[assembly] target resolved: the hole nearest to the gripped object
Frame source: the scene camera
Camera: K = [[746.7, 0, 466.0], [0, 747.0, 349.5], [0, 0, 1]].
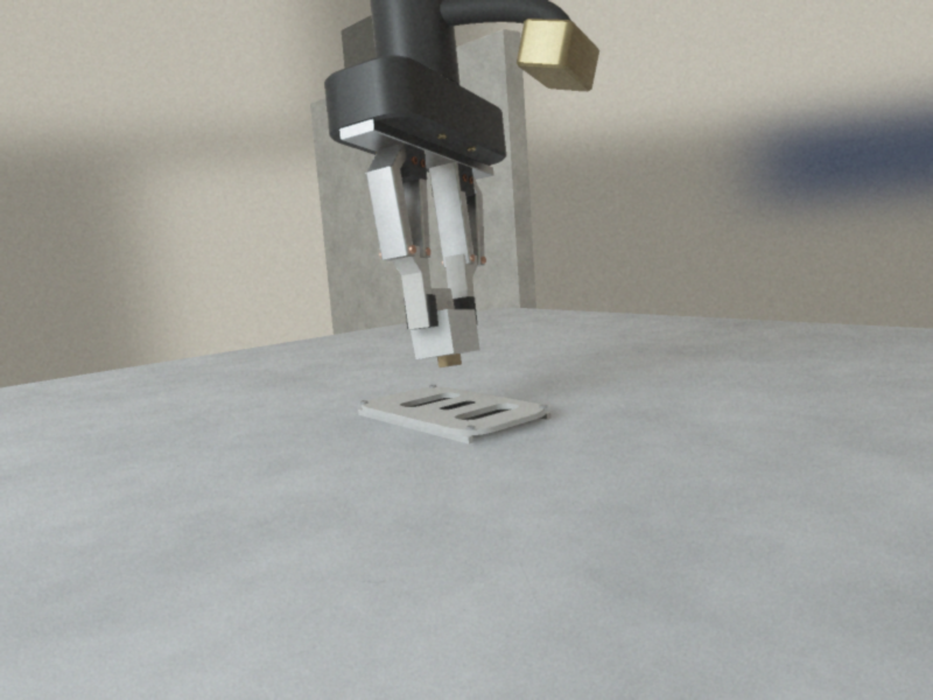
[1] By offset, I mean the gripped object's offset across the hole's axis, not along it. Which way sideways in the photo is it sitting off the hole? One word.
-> left

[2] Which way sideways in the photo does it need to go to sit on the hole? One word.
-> right

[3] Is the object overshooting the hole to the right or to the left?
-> left

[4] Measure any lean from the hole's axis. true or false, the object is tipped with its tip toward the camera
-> true

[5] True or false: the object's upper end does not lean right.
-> true

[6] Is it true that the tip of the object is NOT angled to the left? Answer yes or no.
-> yes

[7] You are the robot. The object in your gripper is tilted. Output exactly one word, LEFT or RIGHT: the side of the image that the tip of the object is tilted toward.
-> RIGHT
